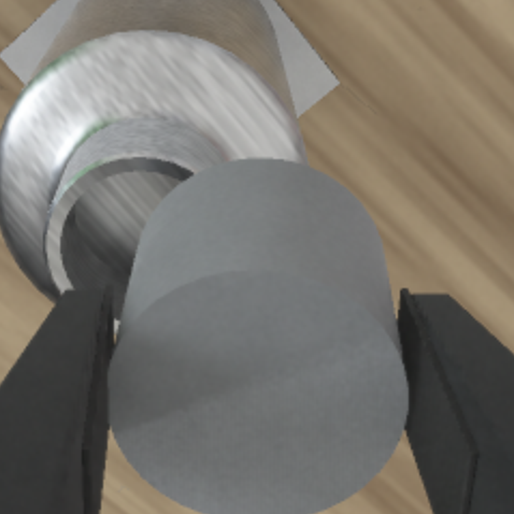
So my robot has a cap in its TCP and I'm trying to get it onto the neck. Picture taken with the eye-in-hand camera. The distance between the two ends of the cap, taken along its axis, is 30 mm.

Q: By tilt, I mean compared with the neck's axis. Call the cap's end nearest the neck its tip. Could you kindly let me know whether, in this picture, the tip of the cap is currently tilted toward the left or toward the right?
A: The tip is tilted toward the right.
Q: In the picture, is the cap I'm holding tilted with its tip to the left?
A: No
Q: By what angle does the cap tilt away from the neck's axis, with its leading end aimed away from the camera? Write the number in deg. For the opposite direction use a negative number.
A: -5
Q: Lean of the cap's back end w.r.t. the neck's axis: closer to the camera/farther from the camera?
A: Farther
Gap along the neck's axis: 11.1 mm
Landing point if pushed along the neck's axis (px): [256, 243]
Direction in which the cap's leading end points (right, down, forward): [0.07, -0.53, 0.85]
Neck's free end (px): [141, 250]
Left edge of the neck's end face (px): [46, 247]
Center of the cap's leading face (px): [259, 274]
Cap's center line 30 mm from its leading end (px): [255, 405]
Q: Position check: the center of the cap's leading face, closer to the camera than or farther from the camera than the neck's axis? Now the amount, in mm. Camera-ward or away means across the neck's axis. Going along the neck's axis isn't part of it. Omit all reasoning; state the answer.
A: Closer, 1.4 mm
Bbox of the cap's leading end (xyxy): [135, 157, 385, 379]
